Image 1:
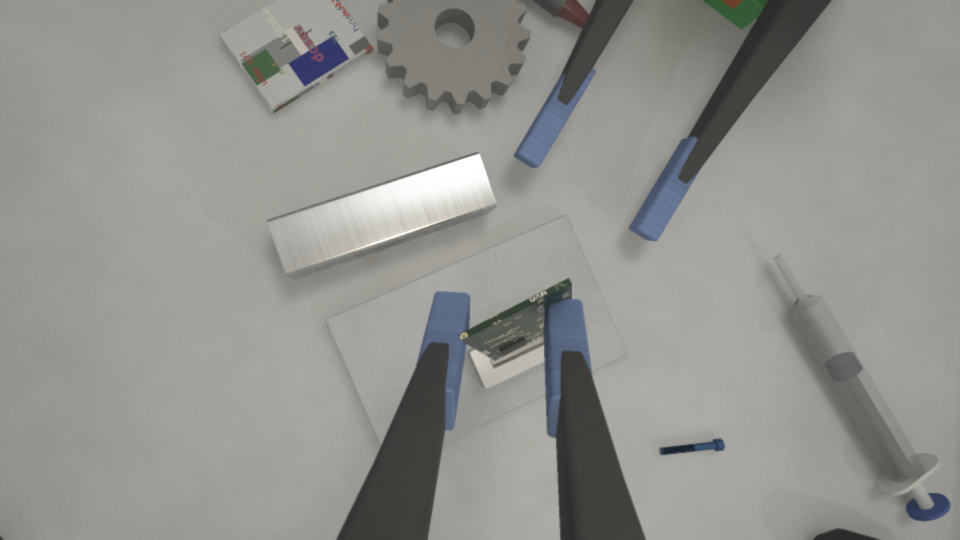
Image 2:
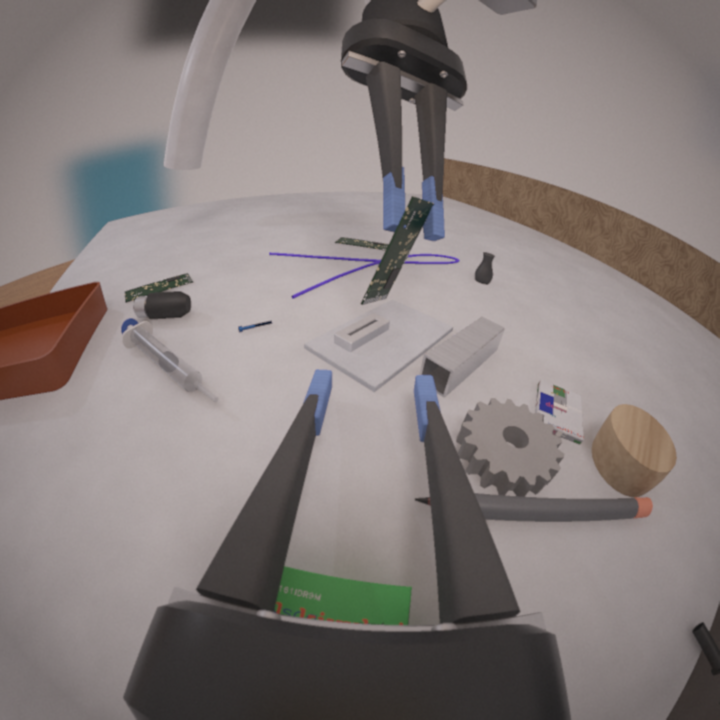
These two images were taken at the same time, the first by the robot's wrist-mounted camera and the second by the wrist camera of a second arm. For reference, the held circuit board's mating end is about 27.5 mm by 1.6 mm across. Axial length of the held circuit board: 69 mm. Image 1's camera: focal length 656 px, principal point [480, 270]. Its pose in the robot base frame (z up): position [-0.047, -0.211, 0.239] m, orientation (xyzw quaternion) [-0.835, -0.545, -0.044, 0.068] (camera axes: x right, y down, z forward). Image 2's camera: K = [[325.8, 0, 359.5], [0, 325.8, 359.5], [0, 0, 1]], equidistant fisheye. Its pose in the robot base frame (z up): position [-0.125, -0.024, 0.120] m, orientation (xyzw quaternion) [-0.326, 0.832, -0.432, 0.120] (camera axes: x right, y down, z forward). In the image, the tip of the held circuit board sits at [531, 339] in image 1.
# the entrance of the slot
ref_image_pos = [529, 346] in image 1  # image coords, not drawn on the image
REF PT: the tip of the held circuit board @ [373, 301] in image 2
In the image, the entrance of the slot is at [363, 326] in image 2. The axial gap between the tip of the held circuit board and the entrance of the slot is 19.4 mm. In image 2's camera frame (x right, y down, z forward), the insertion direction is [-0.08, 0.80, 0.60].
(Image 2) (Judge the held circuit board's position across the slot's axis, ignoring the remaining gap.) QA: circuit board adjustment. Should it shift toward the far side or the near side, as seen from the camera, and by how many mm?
Far side, 1.2 mm
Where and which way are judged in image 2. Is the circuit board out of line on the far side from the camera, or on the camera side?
On the camera side, 1.2 mm.
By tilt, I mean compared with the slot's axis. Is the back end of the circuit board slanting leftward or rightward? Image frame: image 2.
It slants rightward.
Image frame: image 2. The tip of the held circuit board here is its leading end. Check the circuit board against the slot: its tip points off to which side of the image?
Left
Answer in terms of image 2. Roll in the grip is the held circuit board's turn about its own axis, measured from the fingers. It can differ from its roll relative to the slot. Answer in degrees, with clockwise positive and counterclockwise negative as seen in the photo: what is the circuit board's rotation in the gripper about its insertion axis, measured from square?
-30°
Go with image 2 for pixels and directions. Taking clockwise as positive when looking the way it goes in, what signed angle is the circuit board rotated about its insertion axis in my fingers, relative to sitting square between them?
-30°
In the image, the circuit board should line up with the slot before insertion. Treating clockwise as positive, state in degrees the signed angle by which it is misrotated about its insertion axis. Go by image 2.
-2°
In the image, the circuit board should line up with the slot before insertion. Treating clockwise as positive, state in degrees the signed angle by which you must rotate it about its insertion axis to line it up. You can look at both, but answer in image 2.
+2°
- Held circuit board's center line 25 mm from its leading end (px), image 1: [527, 330]
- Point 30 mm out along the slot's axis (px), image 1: [550, 351]
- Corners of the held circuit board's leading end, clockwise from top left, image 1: [492, 356], [568, 317], [571, 322], [495, 361]
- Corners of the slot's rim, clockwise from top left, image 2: [347, 333], [375, 318], [378, 320], [350, 335]
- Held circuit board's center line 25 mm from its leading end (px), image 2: [390, 266]
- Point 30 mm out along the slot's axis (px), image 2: [367, 284]
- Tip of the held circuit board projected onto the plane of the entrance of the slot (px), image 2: [370, 328]
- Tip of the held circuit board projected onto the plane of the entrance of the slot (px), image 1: [519, 337]
